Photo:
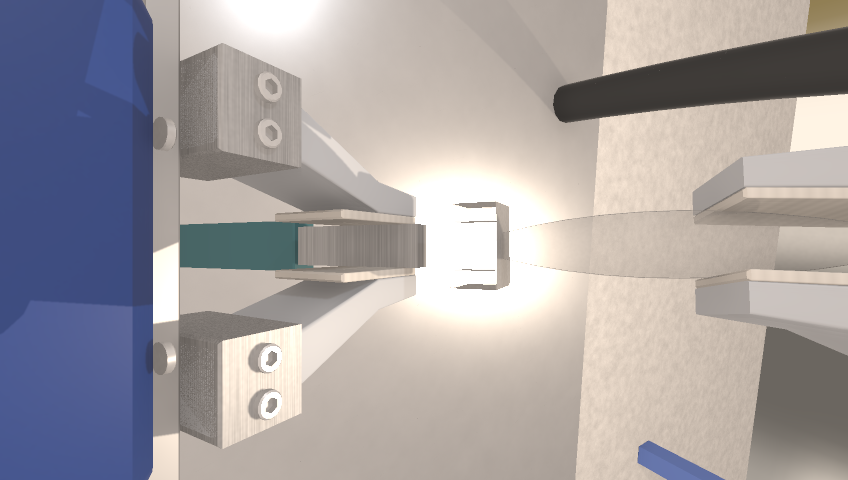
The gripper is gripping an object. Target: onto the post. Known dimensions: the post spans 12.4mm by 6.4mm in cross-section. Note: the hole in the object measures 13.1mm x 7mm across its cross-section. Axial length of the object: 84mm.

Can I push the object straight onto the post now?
Yes. It's lined up and straight, so slide it straight on.

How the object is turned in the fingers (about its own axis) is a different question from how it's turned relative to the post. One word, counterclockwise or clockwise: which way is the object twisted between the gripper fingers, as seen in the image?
counterclockwise

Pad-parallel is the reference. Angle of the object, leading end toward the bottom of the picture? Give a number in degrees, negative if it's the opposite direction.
+1
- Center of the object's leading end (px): (458, 246)
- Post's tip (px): (422, 245)
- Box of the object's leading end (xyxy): [447, 203, 468, 288]
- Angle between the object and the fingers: 12 deg
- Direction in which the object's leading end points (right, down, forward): [-0.91, 0.01, 0.42]
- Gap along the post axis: 11.1 mm
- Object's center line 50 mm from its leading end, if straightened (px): (668, 246)
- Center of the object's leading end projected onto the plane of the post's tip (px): (422, 246)
